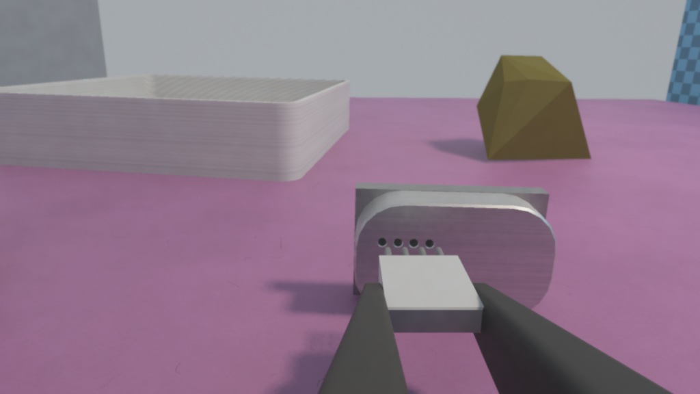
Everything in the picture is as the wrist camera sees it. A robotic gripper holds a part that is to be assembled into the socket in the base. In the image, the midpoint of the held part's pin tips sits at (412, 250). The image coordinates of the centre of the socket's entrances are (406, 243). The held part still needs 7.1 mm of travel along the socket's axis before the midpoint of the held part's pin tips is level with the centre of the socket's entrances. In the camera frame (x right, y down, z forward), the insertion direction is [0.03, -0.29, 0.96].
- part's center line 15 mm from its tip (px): (423, 283)
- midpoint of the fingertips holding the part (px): (424, 300)
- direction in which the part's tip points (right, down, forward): [0.00, -0.30, 0.95]
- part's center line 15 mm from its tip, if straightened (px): (420, 283)
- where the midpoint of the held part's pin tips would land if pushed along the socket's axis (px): (409, 237)
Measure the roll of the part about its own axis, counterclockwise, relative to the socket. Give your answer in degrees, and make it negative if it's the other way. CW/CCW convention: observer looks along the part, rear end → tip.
+1
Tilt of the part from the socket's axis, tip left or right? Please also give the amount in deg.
2° left
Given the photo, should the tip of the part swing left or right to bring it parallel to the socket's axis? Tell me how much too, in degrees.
2° right
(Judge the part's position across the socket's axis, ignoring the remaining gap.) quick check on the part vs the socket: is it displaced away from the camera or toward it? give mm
toward the camera, 1.2 mm
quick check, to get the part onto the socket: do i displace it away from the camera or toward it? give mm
away from the camera, 1.2 mm
